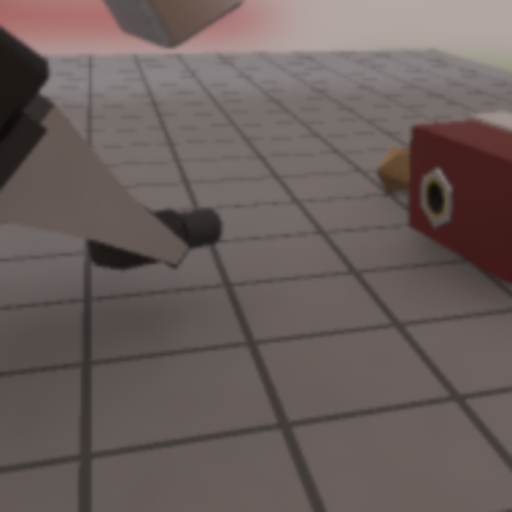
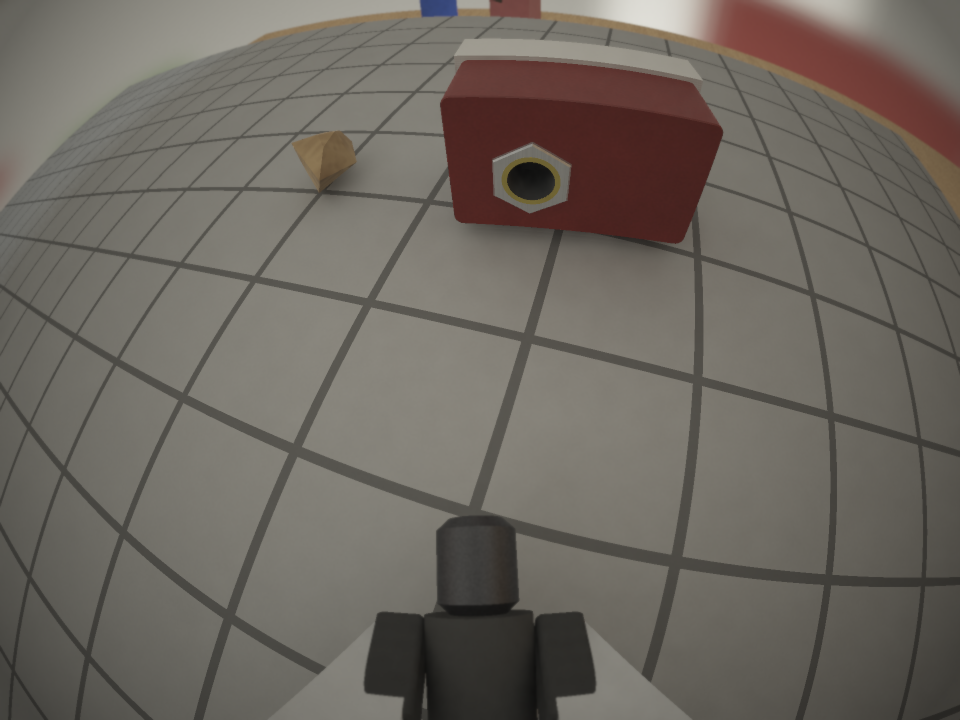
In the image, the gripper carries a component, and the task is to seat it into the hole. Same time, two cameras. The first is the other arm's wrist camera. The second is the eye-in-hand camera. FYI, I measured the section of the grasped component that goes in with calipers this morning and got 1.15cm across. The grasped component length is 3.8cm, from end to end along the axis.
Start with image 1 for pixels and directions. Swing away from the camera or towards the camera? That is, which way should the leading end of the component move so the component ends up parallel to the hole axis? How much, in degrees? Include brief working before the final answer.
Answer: If it were straight, the component would be seen about 74° from end-on
It's seen about 65° from end-on
Its tail end leans 74 - 65 = 9° towards the camera, so its leading end points away from the camera
Answer: 9° towards

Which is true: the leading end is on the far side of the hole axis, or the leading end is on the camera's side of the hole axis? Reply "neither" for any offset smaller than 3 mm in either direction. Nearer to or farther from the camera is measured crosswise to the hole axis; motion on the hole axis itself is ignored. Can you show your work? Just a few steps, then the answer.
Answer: Image 1: leading end at (216, 225), hole at (435, 198)
Image 2: leading end at (475, 519), hole at (531, 181)
Let g be the gap along the axis, d the offset away from image 1's camera, and s the offset downward in image 1
s ≈ -0.8 mm
In image 1 it looks 67.8 mm out along the axis: 0.86 g + 0.52 d = 67.8
In image 2 it looks -2.4 mm across the axis (right is positive): -0.93 d + 0.37 s = -2.4
Solving: g = 77.5 mm, d = 2.3 mm
Answer: neither

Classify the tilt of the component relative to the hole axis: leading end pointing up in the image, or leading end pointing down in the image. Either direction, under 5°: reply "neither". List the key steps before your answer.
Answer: Leading end at (216, 225)
30 mm back along its center line: (122, 243)
If it were straight, that would be at (116, 238)
The difference has a component of 6.1 px down in the image
At about 3.46 px/mm, that's 6.1 / 3.46 = 1.8 mm
Its tail end leans asin(1.8 / 30) = 3° that way, so its leading end points up in the image
Answer: neither
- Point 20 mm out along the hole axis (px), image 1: (385, 205)
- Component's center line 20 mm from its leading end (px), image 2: (480, 653)
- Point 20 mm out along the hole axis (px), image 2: (525, 235)
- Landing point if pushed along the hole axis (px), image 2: (521, 181)
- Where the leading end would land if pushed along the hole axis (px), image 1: (431, 196)

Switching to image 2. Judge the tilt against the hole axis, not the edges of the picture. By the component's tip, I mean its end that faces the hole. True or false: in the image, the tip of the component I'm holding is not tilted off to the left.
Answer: False
